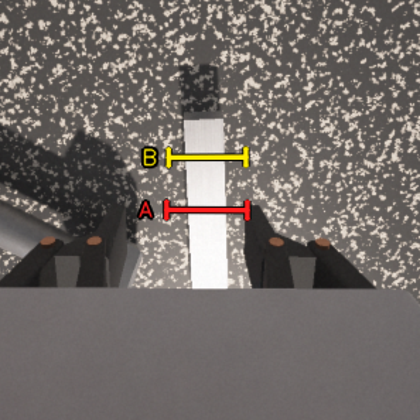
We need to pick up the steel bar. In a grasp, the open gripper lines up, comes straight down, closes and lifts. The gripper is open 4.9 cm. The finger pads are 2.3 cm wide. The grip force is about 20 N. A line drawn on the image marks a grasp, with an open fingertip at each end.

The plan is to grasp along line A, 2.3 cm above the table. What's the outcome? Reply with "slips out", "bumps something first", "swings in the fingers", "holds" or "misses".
misses
